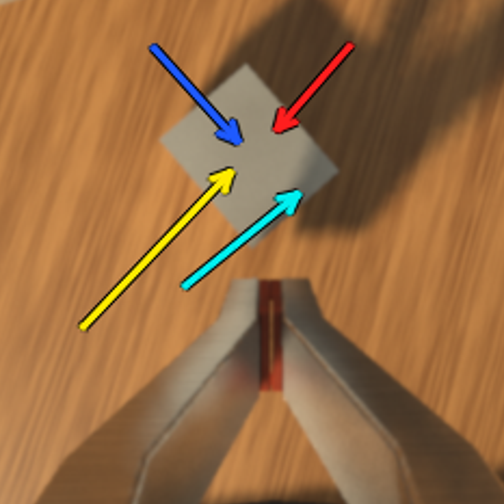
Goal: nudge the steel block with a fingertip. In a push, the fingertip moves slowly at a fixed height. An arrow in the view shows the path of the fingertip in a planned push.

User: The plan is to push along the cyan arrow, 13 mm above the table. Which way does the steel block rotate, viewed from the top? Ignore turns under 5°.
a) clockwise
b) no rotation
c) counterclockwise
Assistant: c
